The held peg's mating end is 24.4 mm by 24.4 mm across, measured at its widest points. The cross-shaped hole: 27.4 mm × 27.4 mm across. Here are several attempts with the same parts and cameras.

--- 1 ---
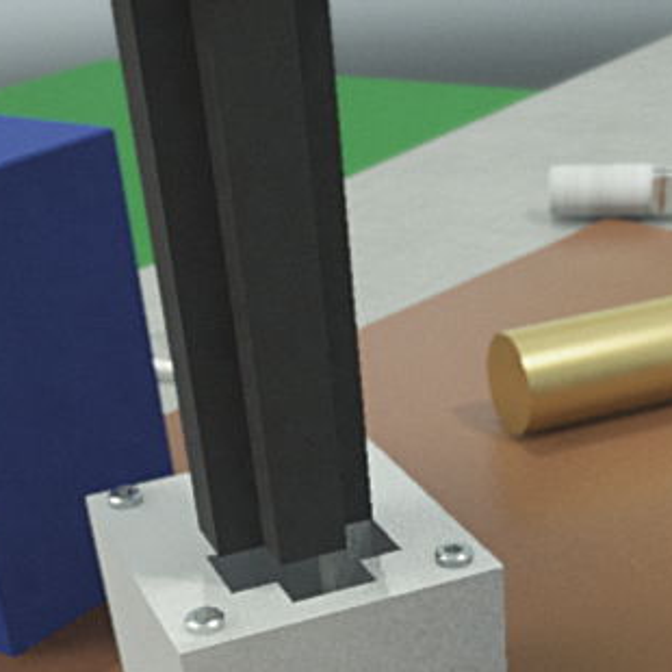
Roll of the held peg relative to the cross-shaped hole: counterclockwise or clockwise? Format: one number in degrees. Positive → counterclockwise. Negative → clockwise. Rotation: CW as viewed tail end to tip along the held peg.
0

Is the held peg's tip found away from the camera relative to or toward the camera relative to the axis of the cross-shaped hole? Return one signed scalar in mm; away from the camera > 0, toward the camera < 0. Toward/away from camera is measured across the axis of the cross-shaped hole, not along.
1.0

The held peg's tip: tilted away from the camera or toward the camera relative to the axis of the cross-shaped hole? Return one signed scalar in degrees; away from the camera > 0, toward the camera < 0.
0

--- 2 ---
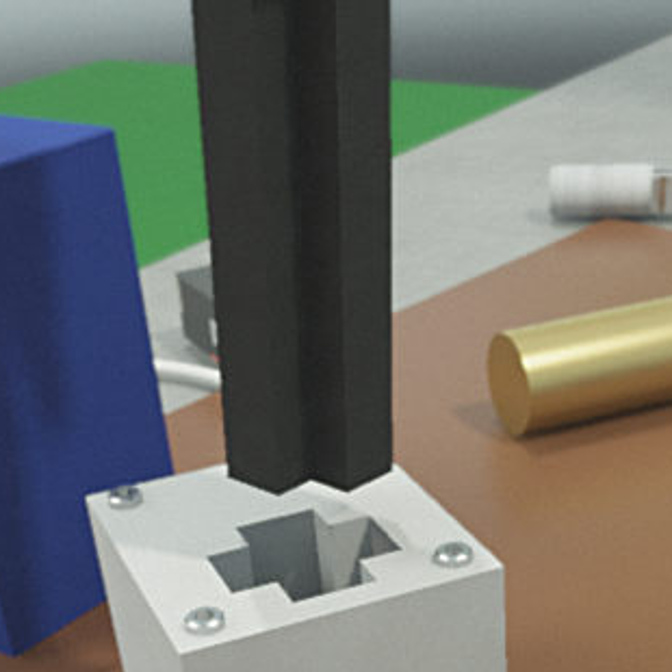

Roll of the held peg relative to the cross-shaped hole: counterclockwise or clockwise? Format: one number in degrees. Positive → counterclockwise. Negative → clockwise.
27

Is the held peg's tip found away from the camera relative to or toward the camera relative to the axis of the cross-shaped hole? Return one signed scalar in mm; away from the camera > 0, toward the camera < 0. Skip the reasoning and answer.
6.4

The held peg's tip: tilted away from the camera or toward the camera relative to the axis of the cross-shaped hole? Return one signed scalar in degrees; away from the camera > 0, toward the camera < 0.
-1
